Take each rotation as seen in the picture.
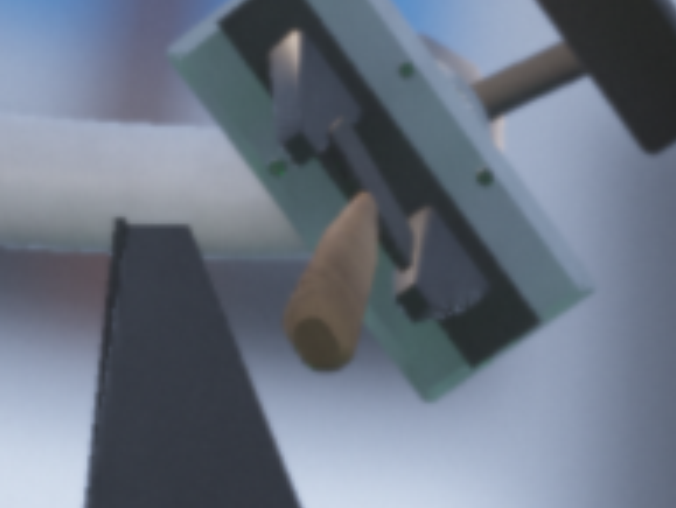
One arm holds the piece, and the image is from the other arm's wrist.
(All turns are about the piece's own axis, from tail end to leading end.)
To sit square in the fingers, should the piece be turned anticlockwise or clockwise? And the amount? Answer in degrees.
Anticlockwise, 6°
